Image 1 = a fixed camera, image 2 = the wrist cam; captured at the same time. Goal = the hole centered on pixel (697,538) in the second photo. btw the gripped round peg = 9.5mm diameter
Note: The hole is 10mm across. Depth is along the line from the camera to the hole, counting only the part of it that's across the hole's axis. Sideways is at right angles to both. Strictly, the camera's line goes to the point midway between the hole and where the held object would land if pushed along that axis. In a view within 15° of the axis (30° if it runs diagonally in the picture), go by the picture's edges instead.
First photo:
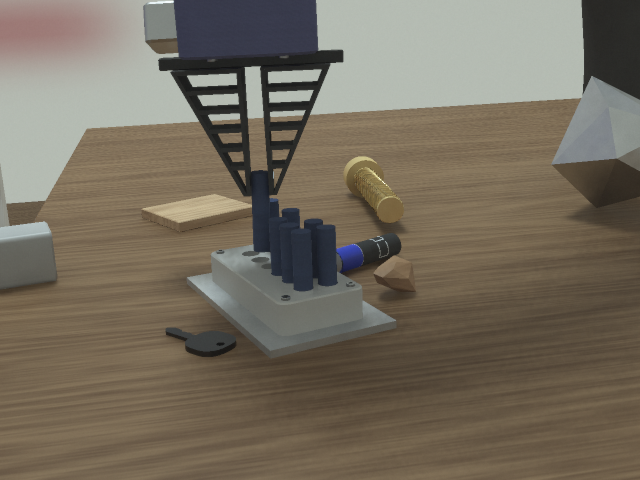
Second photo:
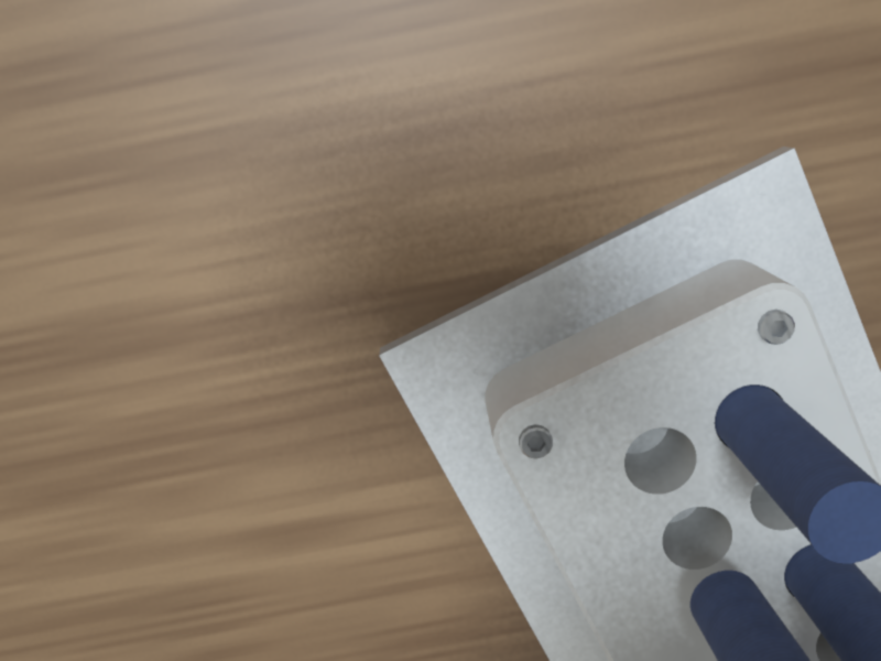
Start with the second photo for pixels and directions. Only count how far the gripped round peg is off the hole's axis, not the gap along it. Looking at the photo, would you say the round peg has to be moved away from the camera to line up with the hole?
No
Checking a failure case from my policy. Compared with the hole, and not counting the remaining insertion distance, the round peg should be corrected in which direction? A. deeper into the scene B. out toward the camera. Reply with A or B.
B
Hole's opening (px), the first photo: [260, 259]
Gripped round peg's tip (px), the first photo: [262, 249]
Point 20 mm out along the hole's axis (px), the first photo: [258, 224]
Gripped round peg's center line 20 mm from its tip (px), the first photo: [261, 213]
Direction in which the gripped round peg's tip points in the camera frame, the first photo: [0.01, 0.96, 0.28]
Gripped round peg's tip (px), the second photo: [724, 601]
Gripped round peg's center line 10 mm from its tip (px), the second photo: [754, 647]
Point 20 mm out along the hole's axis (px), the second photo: [749, 623]
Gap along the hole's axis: 7 mm
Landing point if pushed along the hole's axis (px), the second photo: [707, 571]
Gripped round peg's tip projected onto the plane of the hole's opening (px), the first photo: [263, 262]
